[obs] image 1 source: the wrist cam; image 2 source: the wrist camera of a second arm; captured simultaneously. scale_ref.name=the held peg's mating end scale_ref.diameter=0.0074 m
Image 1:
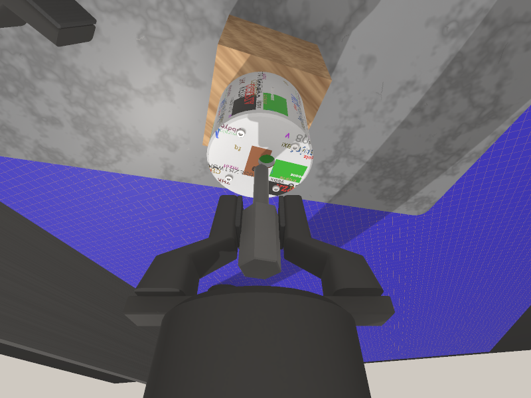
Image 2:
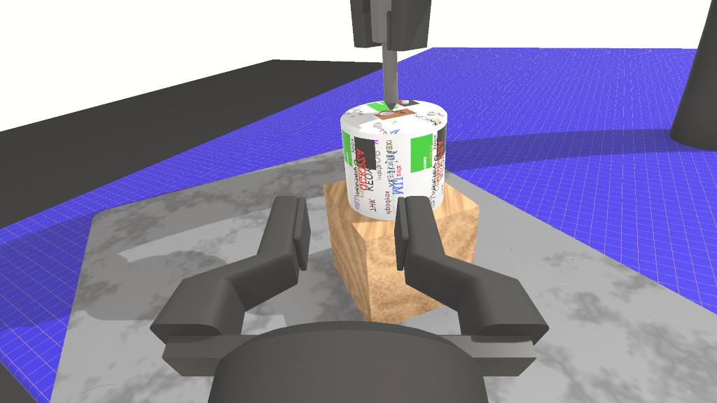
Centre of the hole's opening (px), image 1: (266, 161)
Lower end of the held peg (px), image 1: (261, 164)
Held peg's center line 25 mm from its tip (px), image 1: (261, 198)
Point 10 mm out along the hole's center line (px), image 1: (266, 173)
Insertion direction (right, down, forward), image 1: [0.00, -0.72, 0.69]
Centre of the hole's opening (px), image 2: (387, 112)
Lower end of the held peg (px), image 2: (391, 109)
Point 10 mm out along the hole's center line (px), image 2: (386, 94)
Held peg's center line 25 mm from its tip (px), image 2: (389, 60)
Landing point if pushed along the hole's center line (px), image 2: (391, 113)
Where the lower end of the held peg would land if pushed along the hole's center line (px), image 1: (261, 162)
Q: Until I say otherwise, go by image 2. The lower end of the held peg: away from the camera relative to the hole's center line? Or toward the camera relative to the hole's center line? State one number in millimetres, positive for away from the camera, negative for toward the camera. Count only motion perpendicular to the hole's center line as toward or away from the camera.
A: -1.7
